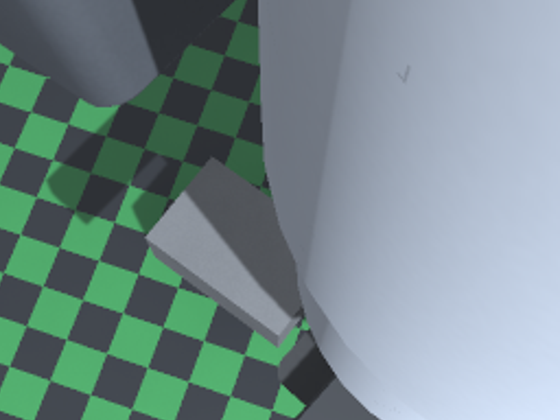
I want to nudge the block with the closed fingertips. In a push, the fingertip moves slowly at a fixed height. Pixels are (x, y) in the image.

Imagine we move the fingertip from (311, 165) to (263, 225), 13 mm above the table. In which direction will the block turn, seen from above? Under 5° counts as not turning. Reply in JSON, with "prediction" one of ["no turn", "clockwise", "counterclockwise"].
{"prediction": "no turn"}
